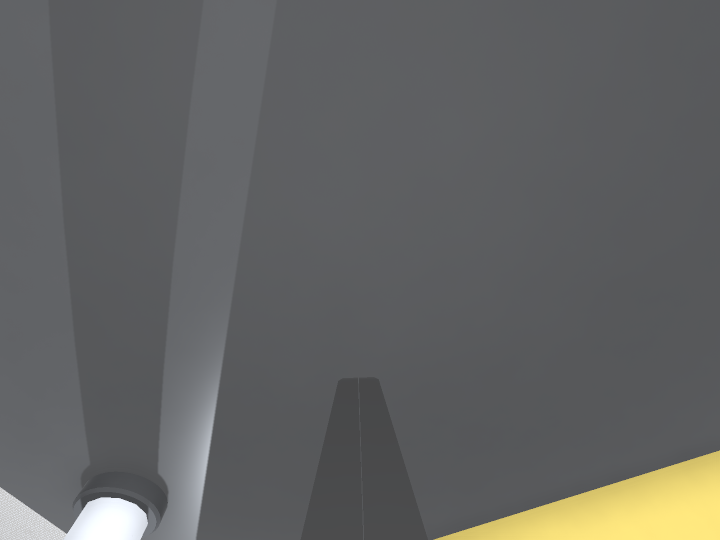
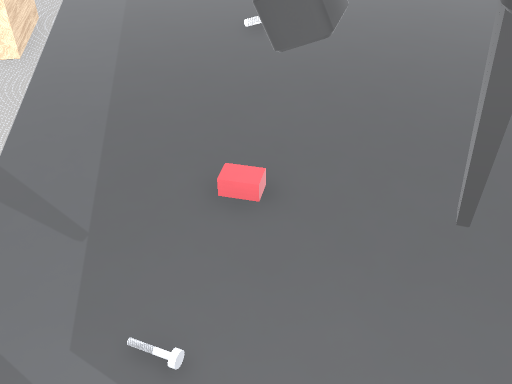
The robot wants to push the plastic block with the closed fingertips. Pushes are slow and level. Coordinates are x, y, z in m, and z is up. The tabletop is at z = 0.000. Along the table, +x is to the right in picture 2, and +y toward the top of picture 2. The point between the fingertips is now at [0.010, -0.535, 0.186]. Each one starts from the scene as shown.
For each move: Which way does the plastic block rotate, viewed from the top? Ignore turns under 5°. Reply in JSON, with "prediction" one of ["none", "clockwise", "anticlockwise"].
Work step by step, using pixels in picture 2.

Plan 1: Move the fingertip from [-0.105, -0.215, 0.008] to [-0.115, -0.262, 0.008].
Center of mass: [242, 181]
Path: [238, 151] to [228, 177]
Looking along the push, its line passes 0.016 m right of the center of mass.
Pushing on the right turns it counterclockwise.
Answer: {"prediction": "anticlockwise"}

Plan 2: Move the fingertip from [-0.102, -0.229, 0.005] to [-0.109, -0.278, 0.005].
Center of mass: [242, 181]
Path: [240, 161] to [233, 189]
Looking along the push, its line passes 0.008 m right of the center of mass.
Pushing on the right turns it counterclockwise.
Answer: {"prediction": "anticlockwise"}

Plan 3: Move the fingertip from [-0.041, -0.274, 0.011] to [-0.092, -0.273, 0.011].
Center of mass: [242, 181]
Path: [301, 180] to [249, 181]
Looking along the push, its line passes 0.001 m left of the center of mass.
That leaves almost no lever to turn it.
Answer: {"prediction": "none"}

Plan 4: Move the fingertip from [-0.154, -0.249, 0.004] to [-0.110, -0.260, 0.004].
Center of mass: [242, 181]
Path: [190, 173] to [232, 179]
Looking along the push, its line passes 0.009 m left of the center of mass.
Pushing on the left turns it clockwise.
Answer: {"prediction": "clockwise"}

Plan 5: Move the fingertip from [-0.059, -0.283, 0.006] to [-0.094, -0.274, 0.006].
Center of mass: [242, 181]
Path: [283, 191] to [248, 186]
The line of the push goes through the center of mass.
That leaves almost no lever to turn it.
Answer: {"prediction": "none"}

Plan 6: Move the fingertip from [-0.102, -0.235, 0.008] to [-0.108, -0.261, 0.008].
Center of mass: [242, 181]
Path: [241, 162] to [234, 177]
Looking along the push, its line passes 0.011 m right of the center of mass.
Pushing on the right turns it counterclockwise.
Answer: {"prediction": "anticlockwise"}
